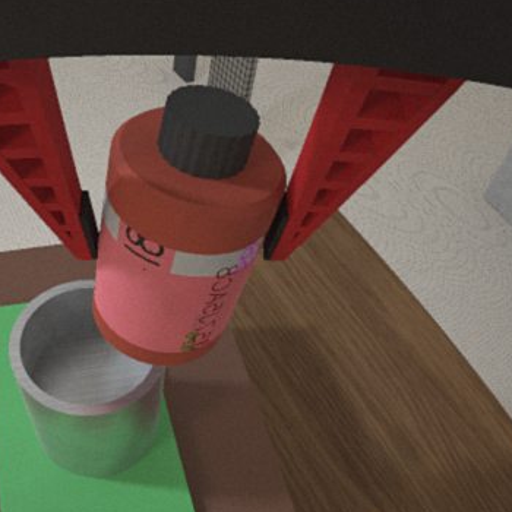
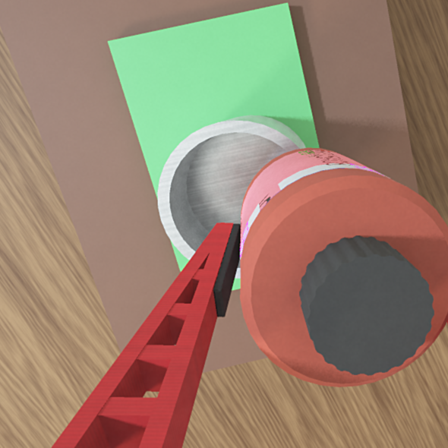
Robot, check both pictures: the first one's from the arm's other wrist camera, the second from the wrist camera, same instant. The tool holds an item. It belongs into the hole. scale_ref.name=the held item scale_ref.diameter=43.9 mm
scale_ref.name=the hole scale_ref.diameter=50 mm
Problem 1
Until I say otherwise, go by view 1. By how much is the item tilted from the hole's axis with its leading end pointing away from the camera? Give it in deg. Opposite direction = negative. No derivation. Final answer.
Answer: 0

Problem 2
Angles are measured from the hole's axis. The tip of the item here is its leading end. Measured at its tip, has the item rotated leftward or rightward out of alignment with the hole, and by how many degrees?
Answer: Leftward, 6°

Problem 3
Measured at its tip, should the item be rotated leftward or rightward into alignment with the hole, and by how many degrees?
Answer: Rightward, 6°
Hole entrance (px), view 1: [87, 342]
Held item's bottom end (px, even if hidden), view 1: [158, 311]
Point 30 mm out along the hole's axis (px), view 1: [83, 291]
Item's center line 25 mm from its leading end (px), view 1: [172, 261]
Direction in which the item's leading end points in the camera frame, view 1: [-0.18, 0.63, 0.75]
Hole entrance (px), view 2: [240, 202]
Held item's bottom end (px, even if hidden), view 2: [310, 215]
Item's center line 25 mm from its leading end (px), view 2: [322, 236]
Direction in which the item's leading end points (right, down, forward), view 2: [-0.18, -0.24, 0.95]
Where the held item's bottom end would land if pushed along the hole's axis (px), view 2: [308, 202]
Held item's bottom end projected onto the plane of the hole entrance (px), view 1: [155, 345]

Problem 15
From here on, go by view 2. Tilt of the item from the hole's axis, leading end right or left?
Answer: Left

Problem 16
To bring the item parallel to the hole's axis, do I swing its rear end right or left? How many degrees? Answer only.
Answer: 6° left
